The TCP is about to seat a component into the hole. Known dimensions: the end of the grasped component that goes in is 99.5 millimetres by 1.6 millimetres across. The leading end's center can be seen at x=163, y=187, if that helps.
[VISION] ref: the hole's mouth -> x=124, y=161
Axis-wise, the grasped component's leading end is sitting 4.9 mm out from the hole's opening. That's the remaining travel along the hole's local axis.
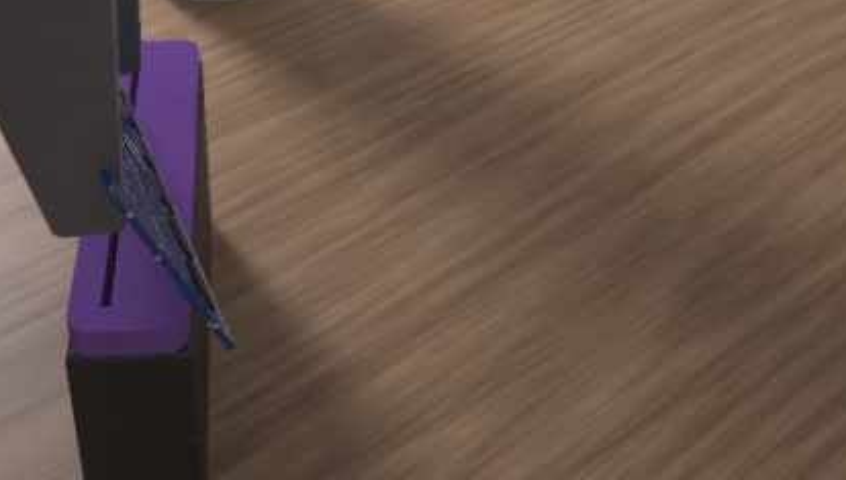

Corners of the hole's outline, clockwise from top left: x=134, y=60, x=140, y=59, x=111, y=298, x=102, y=298
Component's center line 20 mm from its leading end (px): x=126, y=136
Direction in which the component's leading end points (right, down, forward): [0.36, 0.69, 0.64]
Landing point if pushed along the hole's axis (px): x=164, y=203
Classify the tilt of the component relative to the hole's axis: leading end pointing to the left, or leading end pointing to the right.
Right
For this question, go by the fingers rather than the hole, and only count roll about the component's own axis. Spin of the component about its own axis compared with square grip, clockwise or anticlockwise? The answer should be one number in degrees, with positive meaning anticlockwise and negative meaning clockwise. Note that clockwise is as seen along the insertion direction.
+16.4
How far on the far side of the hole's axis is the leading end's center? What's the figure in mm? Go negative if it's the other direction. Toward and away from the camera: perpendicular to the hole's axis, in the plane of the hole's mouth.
-18.3
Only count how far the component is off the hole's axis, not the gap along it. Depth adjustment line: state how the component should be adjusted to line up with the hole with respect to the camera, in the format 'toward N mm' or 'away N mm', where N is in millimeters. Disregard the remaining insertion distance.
away 18.3 mm
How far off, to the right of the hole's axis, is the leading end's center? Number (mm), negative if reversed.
+8.8
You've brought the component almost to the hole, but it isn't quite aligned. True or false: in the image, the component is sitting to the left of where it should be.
False
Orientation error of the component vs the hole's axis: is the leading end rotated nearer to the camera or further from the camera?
Further
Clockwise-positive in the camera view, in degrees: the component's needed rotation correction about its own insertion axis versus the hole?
17.8°
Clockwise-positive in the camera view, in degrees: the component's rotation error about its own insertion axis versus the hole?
-17.8°
